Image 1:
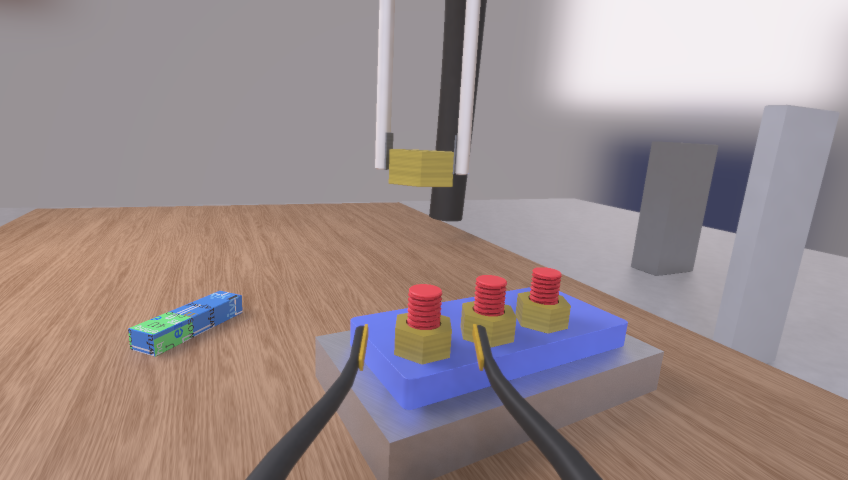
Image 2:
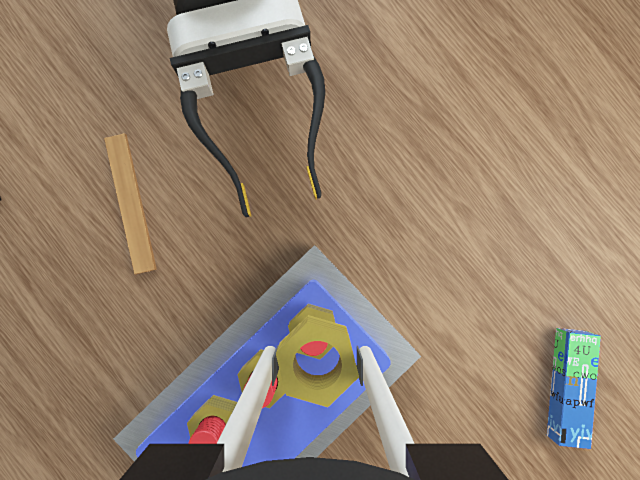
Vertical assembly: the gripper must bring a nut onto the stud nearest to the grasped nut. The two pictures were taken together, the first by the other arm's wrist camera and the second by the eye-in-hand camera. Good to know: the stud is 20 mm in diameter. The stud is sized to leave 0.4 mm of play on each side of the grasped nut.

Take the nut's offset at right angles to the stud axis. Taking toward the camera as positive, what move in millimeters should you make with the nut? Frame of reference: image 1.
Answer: -8 mm
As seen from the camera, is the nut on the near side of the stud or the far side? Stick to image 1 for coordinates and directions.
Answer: near
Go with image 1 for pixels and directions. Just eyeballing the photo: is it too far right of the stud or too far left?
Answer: It's too far left.
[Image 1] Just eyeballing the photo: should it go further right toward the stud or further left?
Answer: It should go further right.
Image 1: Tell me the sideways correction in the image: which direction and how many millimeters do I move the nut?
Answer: Right, 6 mm
